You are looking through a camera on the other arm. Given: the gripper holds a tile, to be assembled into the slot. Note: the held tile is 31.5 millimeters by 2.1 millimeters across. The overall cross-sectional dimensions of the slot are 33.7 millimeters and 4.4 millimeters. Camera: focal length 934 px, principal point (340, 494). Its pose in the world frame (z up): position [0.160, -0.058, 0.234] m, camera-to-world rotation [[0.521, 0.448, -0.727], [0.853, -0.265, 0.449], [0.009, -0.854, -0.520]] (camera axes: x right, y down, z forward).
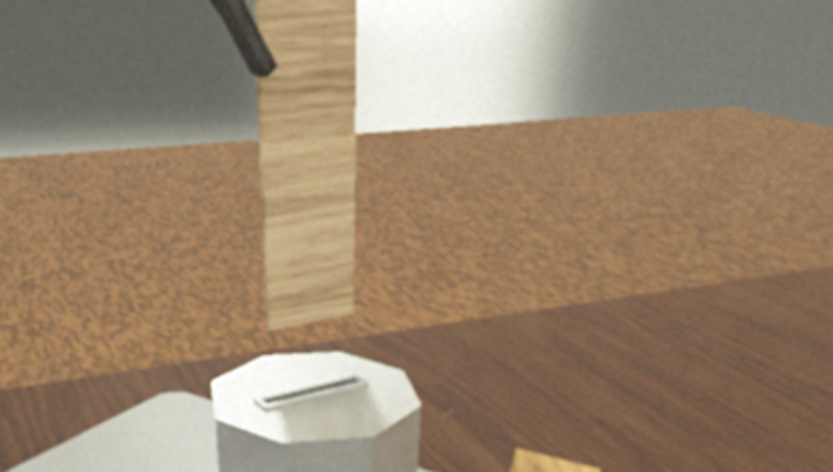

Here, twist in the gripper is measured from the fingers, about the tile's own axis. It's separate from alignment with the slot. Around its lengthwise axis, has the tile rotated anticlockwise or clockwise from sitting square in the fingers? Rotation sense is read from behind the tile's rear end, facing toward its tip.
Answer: Clockwise

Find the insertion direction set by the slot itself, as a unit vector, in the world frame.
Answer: [0.00, 0.00, -1.00]

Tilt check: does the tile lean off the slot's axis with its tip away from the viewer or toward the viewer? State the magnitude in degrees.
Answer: 0°

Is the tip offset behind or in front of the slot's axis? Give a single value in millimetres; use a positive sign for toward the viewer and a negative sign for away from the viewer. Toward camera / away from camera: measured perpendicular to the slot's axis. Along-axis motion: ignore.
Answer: -23

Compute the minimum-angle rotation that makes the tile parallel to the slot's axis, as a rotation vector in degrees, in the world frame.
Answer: [0, 0, 0]

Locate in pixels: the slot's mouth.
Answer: (312, 388)

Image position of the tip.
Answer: (310, 320)

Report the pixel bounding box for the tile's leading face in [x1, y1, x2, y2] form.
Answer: [266, 311, 353, 331]

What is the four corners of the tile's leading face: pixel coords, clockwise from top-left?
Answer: (266, 328), (349, 311), (353, 313), (269, 331)

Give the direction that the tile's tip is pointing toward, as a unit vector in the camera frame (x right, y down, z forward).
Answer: [-0.01, 0.85, 0.52]

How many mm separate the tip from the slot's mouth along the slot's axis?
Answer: 13 mm

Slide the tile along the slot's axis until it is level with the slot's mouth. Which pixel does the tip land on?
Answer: (310, 359)
